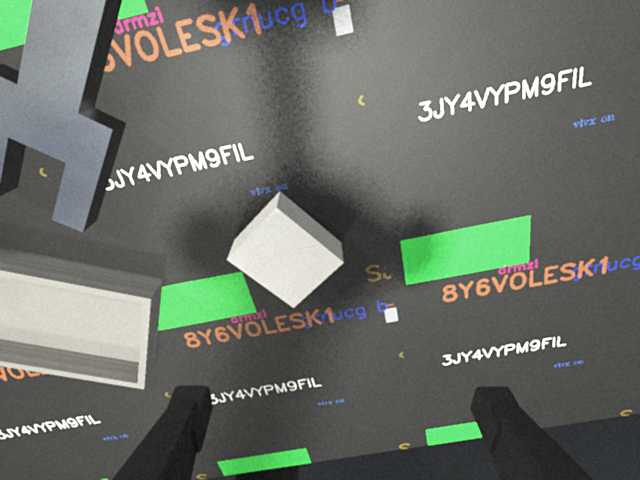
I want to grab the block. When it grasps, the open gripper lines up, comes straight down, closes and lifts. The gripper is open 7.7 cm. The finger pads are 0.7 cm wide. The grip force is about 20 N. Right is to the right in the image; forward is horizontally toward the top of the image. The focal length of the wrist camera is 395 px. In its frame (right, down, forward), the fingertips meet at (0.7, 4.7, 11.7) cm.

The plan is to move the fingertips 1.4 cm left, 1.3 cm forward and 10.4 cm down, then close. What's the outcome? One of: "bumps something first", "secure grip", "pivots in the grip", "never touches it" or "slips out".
slips out

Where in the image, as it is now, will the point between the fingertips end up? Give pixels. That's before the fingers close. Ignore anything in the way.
(303, 215)
